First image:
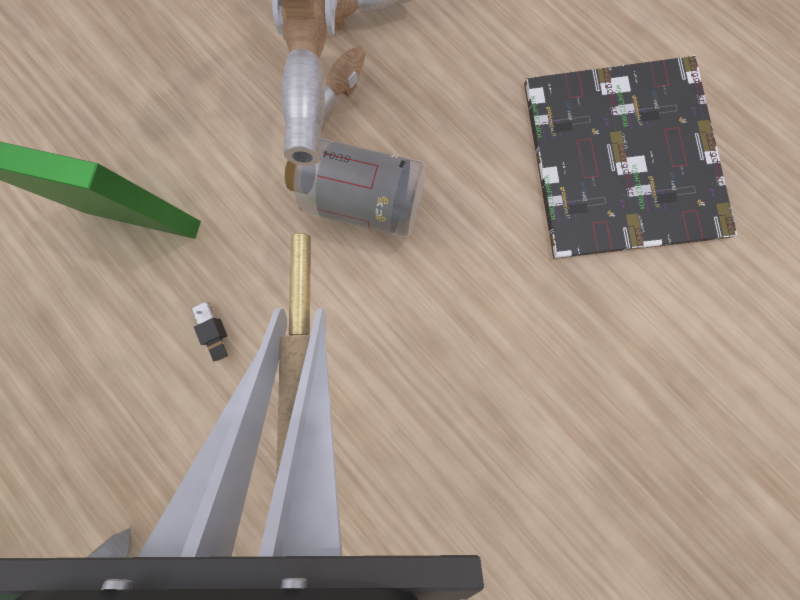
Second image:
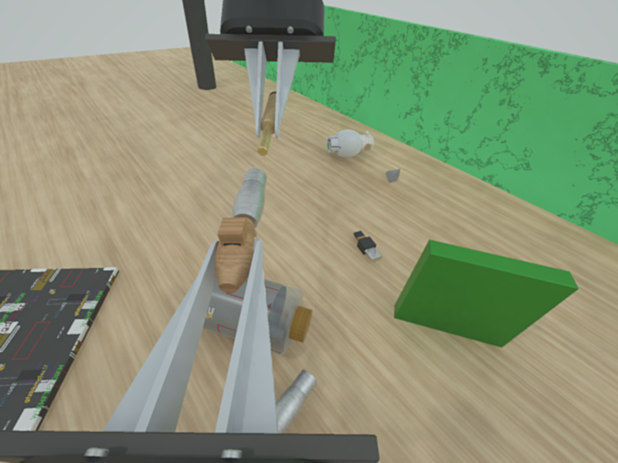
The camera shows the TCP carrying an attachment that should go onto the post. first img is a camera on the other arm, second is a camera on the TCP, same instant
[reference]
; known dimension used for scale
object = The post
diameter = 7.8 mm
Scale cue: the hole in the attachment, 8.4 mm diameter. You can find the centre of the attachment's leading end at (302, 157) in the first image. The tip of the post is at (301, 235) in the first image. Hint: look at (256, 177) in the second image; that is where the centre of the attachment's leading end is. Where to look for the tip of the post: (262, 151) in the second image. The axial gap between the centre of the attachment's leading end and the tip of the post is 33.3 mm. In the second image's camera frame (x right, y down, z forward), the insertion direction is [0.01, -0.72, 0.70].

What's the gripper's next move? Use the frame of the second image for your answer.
It's lined up and straight, so slide it straight on.
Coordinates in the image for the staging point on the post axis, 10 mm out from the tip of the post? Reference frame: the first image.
(301, 211)
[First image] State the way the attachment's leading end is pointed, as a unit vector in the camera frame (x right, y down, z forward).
[0.02, 0.99, -0.14]
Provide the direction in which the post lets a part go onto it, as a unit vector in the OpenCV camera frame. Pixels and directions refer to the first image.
[0.02, 0.99, -0.14]
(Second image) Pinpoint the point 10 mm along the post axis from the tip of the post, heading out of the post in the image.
(260, 158)
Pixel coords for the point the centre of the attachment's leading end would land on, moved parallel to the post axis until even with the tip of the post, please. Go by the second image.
(262, 151)
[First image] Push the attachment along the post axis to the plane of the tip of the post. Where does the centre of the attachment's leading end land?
(301, 235)
